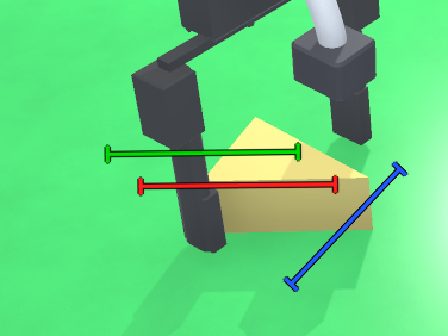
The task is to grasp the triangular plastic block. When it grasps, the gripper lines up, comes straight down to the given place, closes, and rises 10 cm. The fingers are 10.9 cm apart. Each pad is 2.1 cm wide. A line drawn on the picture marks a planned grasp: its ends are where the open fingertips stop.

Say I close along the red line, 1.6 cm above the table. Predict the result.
A finger hits the triangular plastic block on the way in.
